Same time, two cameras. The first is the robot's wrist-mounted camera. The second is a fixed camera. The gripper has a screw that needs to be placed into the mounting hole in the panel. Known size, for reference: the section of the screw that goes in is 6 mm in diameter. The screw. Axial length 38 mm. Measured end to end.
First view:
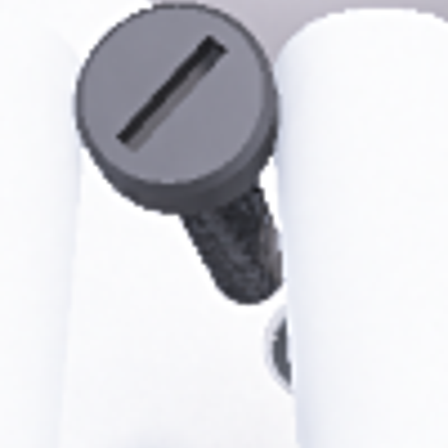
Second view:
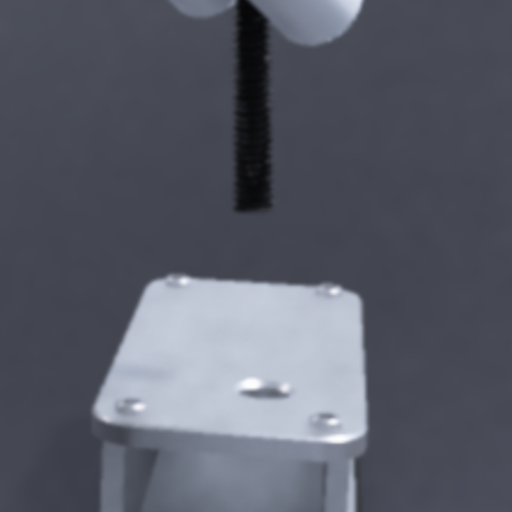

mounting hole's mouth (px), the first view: (314, 346)
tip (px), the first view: (249, 267)
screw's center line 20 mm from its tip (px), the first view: (214, 188)
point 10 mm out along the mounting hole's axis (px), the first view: (315, 320)
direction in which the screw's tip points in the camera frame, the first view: [0.15, 0.48, 0.86]
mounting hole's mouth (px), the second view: (264, 389)
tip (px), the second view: (253, 211)
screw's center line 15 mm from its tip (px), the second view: (252, 106)
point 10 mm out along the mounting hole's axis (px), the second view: (267, 322)
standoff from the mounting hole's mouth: 25.1 mm
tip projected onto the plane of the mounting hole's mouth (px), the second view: (245, 380)
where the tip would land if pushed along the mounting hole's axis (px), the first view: (257, 341)
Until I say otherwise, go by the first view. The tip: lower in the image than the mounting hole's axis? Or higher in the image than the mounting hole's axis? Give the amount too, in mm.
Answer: 0.5 mm higher
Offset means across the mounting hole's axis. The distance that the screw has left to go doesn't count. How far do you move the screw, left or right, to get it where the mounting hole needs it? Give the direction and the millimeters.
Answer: 4.9 mm right
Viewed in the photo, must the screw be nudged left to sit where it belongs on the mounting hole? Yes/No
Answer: No
